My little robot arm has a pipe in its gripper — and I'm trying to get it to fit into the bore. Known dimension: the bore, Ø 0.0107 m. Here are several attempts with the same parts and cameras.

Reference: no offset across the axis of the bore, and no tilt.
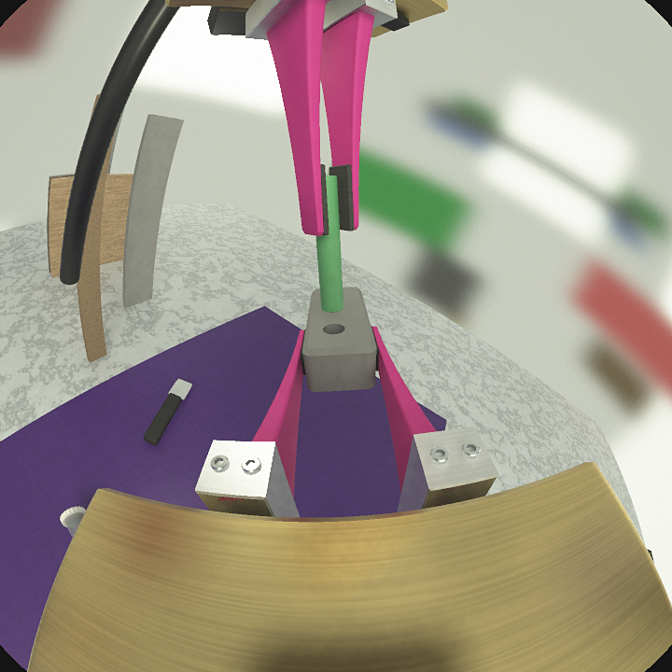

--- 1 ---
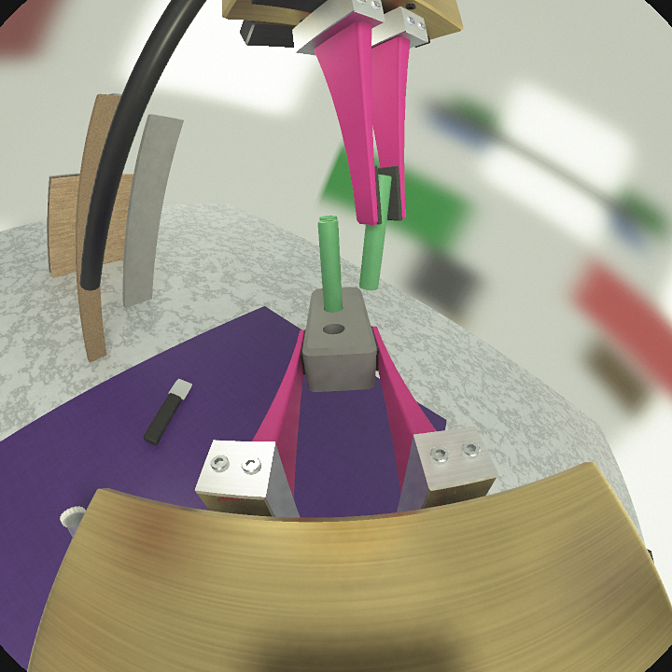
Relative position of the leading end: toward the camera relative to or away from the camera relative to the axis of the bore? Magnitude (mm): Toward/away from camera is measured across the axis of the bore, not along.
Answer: away, 23.1 mm
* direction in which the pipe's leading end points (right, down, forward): [-0.07, 0.86, 0.50]

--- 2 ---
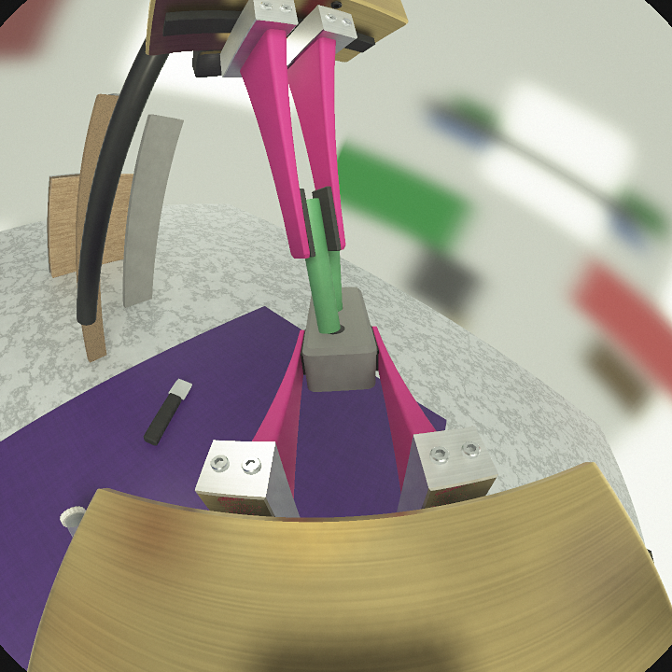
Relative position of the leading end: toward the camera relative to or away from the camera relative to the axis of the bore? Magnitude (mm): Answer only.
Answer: toward, 4.2 mm
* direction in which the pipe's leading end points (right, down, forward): [0.15, 0.91, 0.39]

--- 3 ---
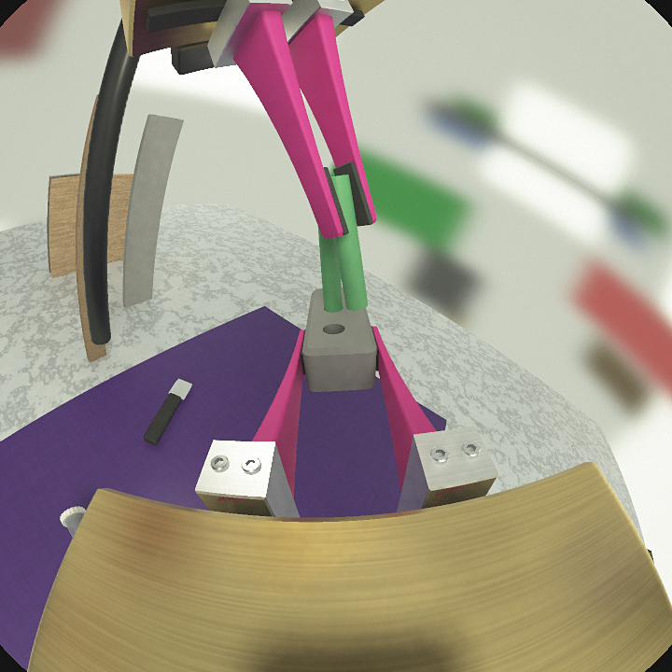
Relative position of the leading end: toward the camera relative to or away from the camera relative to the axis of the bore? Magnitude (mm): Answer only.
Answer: away, 0.9 mm
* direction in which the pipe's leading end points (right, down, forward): [0.16, 0.85, 0.50]

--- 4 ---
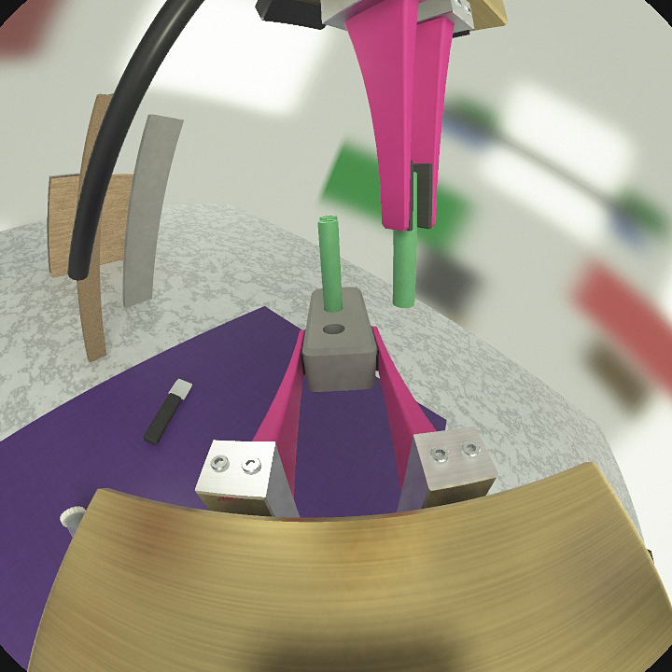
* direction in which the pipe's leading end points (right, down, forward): [0.06, 0.86, 0.50]

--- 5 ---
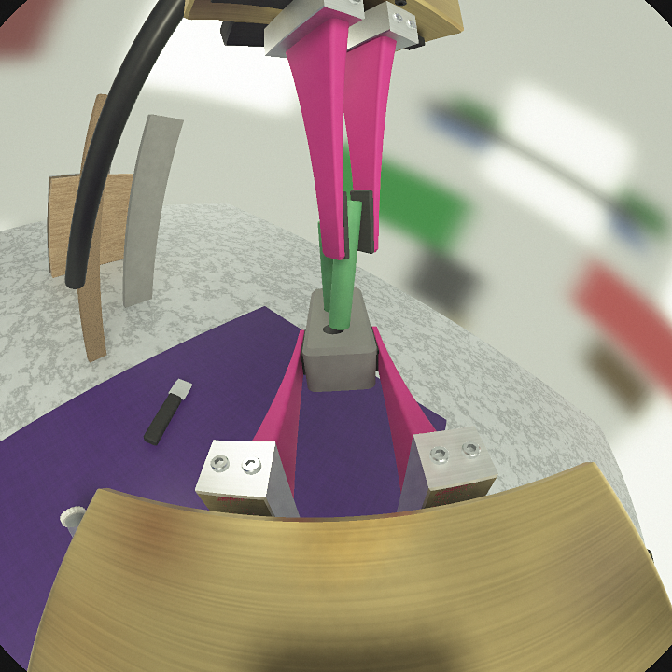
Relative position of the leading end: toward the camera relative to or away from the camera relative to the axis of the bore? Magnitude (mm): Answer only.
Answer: away, 2.0 mm
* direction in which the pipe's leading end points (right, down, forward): [-0.07, 0.87, 0.48]

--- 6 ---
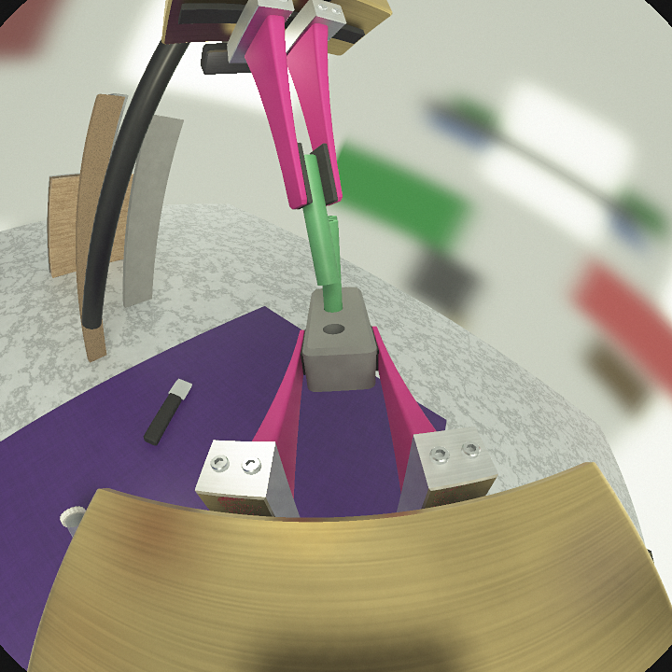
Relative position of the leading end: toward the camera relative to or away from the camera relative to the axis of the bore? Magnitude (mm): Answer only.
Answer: away, 1.4 mm
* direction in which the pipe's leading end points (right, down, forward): [0.18, 0.94, 0.30]

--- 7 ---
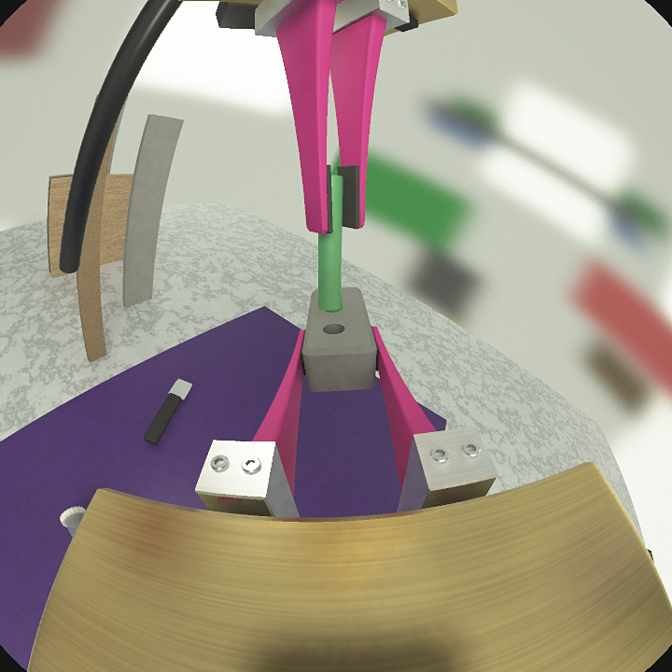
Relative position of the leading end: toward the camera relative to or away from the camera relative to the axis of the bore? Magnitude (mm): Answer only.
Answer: toward, 0.2 mm
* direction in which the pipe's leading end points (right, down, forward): [-0.02, 0.92, 0.40]
